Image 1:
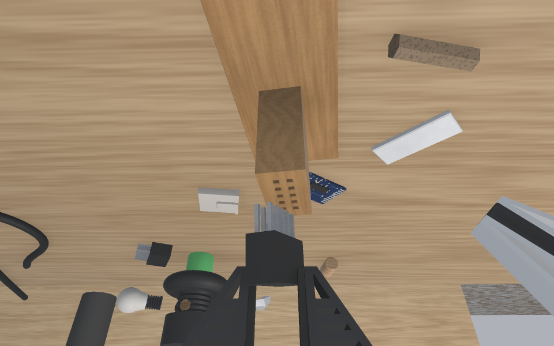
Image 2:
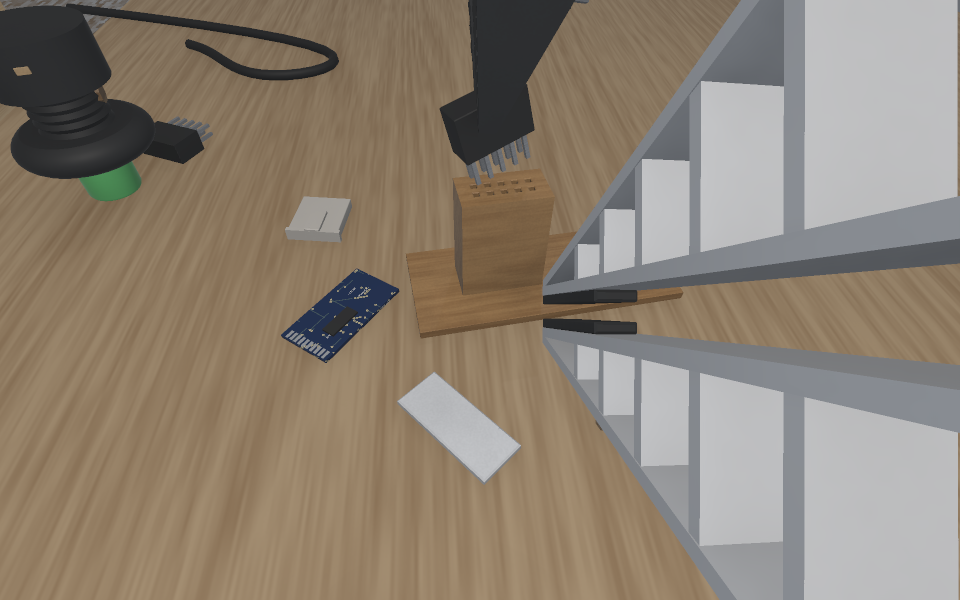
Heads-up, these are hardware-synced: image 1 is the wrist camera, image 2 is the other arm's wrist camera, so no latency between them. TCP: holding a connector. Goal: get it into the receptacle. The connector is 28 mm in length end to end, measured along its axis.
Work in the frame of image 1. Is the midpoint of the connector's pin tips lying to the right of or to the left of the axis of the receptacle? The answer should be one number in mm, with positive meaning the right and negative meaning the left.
-4
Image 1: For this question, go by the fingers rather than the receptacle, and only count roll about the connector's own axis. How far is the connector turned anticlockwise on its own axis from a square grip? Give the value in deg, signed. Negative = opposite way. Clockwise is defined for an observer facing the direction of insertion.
+25
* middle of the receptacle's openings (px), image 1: [286, 196]
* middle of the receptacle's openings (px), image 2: [502, 187]
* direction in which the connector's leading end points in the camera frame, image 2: [0.23, 0.62, 0.76]
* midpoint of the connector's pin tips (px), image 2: [499, 167]
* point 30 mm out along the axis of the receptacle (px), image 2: [507, 107]
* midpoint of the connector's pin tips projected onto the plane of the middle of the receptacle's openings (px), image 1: [275, 197]
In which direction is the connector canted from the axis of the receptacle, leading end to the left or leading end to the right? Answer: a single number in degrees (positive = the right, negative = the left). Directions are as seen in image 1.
-2
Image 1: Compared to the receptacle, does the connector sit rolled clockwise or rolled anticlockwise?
anticlockwise
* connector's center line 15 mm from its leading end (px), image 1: [276, 249]
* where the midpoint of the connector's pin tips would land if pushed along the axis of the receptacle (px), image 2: [499, 180]
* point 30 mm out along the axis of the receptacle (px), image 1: [287, 271]
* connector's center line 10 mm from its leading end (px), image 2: [494, 143]
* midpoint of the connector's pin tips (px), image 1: [275, 209]
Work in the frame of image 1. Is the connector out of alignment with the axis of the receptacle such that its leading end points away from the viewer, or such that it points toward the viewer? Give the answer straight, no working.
toward
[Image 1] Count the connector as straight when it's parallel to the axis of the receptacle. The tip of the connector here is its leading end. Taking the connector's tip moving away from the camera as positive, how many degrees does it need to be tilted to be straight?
14°
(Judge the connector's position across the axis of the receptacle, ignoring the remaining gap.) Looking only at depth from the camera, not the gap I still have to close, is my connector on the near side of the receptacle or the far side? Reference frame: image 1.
It's on the far side.
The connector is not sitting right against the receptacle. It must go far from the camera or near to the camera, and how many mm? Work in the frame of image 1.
Near to the camera, by 1 mm.
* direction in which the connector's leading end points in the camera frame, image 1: [-0.04, -0.93, 0.36]
